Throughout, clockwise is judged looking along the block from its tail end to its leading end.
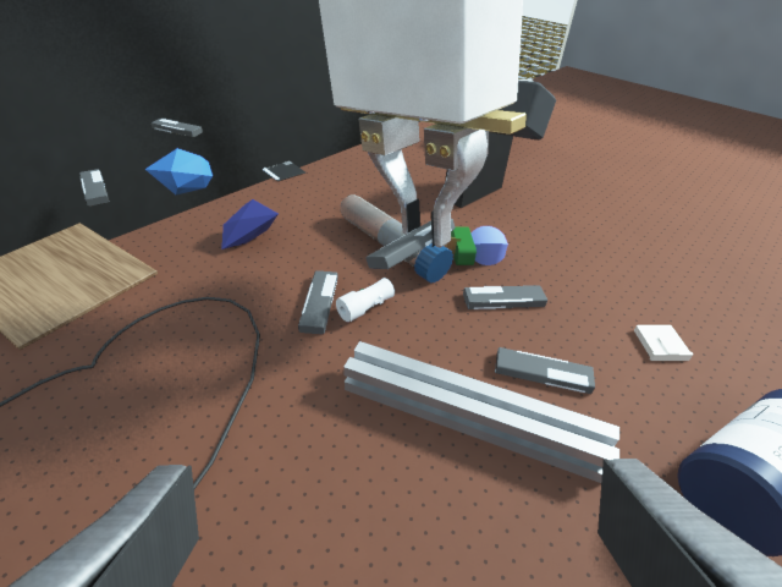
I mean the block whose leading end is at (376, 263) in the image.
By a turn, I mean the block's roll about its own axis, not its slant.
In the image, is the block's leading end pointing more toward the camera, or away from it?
toward
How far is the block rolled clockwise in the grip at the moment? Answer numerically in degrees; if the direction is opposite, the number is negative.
+18
